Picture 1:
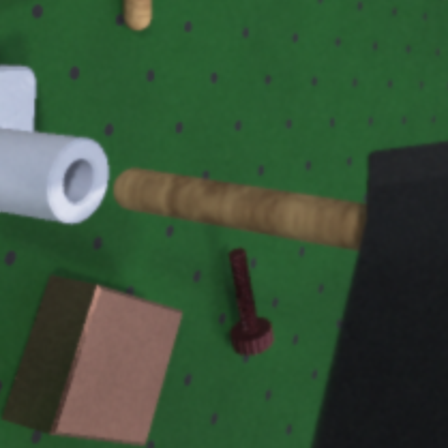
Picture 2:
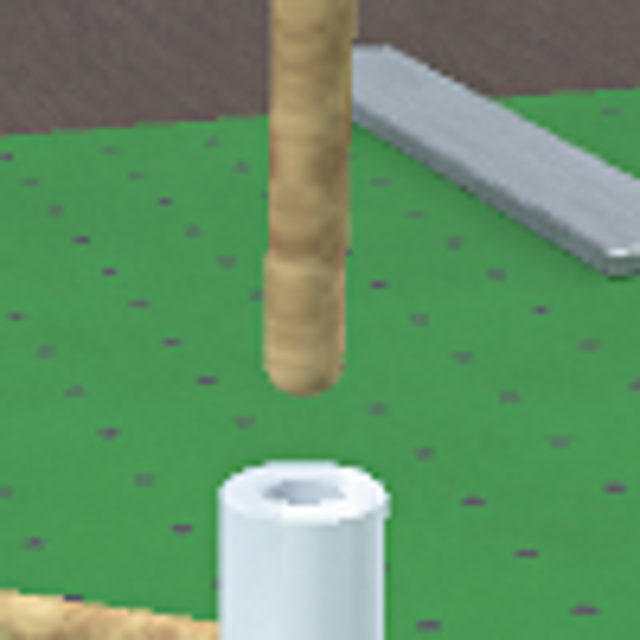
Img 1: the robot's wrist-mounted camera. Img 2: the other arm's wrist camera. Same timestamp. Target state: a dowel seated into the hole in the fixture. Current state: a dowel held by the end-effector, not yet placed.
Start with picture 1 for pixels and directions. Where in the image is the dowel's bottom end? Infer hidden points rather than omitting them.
[118, 186]
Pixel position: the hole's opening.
[80, 180]
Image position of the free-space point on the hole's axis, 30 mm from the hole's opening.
[264, 207]
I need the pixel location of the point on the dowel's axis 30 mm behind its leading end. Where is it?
[312, 218]
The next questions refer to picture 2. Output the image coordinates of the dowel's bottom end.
[303, 394]
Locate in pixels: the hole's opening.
[302, 488]
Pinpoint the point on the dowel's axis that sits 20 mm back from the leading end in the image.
[310, 108]
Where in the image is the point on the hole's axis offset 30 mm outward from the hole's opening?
[305, 60]
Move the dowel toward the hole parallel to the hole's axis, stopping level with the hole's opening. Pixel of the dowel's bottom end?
[302, 488]
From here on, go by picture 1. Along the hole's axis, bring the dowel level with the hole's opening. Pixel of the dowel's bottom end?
[80, 180]
